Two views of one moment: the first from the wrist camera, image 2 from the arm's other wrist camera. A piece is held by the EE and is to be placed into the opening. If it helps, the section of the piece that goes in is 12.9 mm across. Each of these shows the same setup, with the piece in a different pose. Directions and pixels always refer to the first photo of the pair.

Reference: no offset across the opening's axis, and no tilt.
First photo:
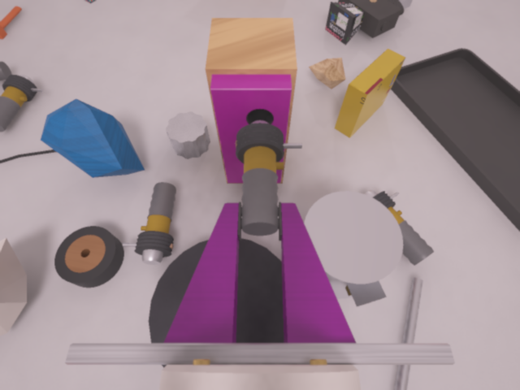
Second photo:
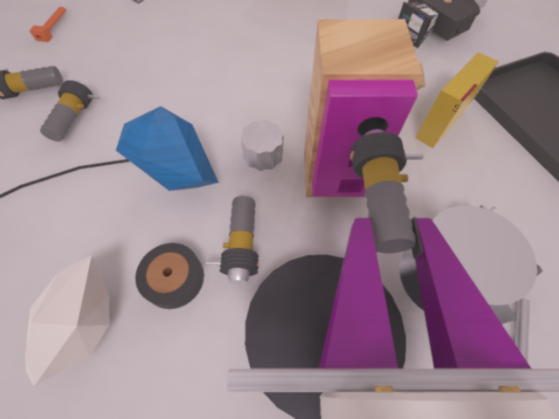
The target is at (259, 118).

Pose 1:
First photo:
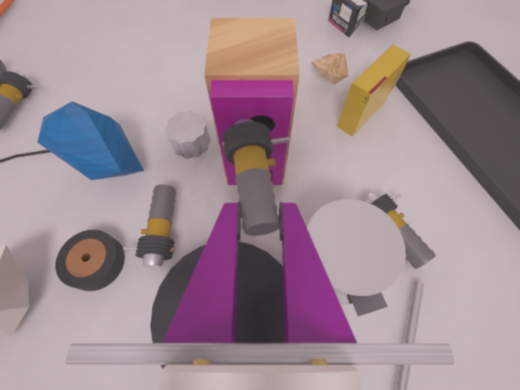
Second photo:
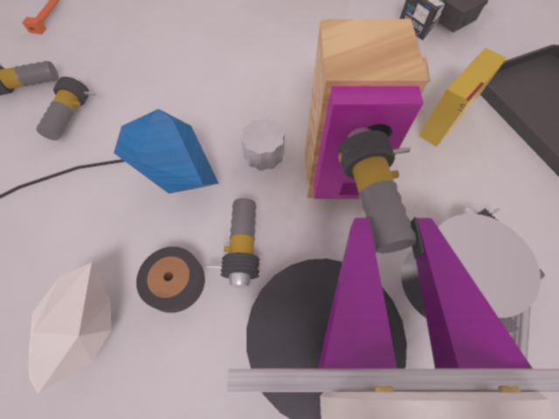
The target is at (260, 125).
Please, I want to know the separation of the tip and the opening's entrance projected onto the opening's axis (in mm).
1.0 mm

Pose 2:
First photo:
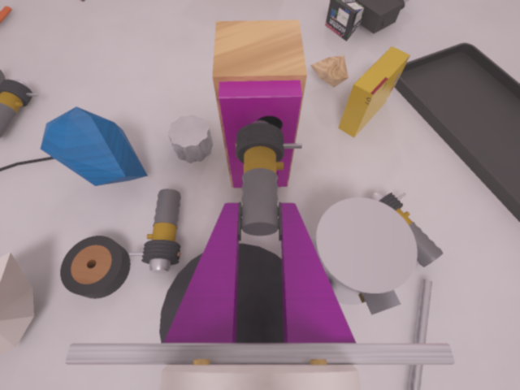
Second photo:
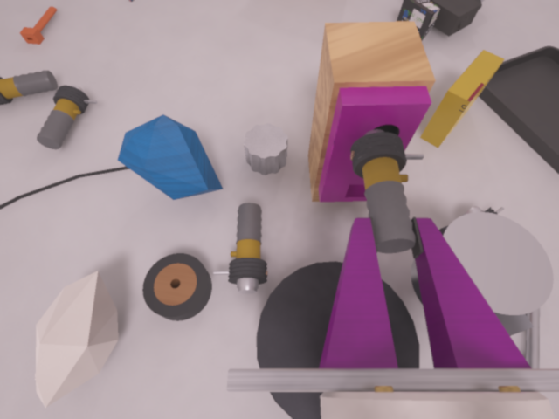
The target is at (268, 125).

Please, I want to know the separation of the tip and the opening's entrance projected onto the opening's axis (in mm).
0.3 mm

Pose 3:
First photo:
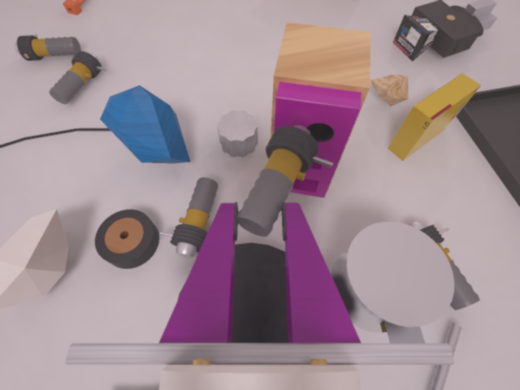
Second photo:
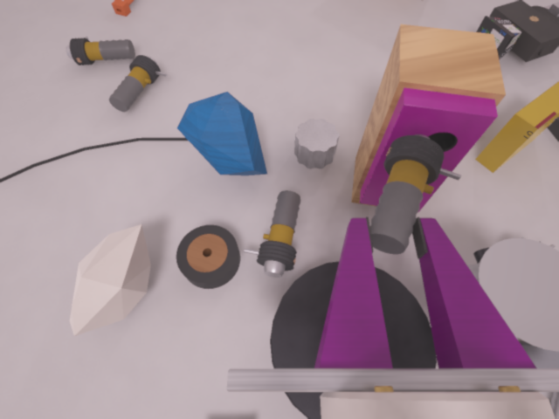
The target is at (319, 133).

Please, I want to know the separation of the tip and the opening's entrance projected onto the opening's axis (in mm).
1.7 mm

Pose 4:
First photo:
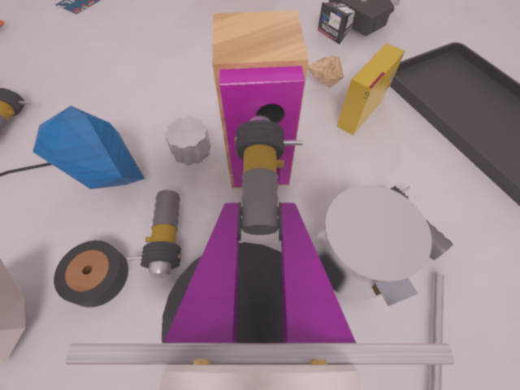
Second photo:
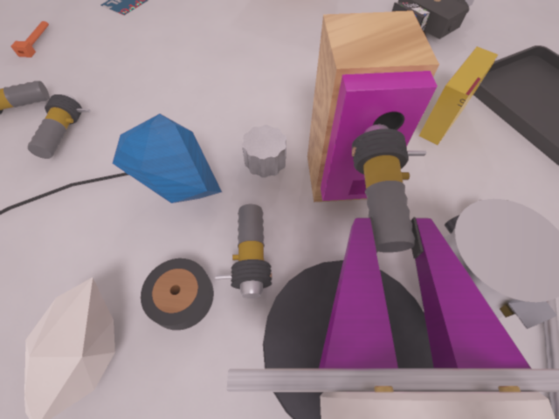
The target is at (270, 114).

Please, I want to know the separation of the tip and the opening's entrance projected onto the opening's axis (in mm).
2.2 mm
